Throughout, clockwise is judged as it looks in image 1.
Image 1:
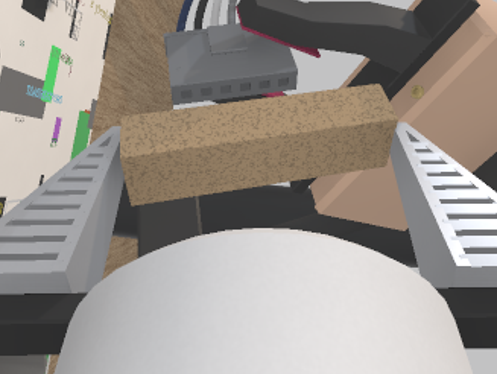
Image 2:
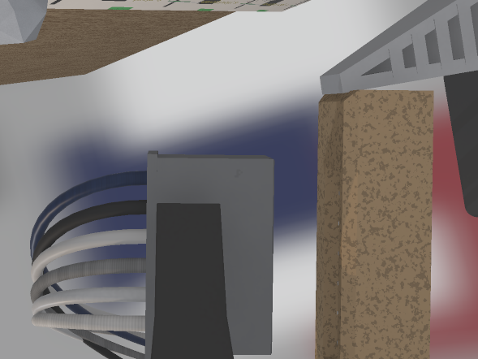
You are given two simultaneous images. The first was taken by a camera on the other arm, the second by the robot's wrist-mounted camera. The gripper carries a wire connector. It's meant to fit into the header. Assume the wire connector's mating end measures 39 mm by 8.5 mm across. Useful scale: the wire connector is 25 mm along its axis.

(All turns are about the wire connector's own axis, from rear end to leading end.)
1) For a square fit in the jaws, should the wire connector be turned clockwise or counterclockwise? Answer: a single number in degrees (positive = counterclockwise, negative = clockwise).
-31

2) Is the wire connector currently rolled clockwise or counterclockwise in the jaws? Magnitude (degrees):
31° counterclockwise
